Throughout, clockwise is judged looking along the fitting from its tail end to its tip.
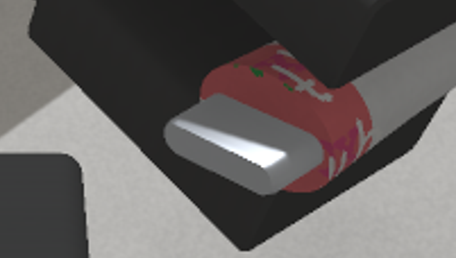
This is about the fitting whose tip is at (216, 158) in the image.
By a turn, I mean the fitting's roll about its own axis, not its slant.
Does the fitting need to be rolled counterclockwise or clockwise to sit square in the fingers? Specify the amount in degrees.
counterclockwise, 24.7 deg
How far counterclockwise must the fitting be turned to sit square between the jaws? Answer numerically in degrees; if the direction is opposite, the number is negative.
24.7
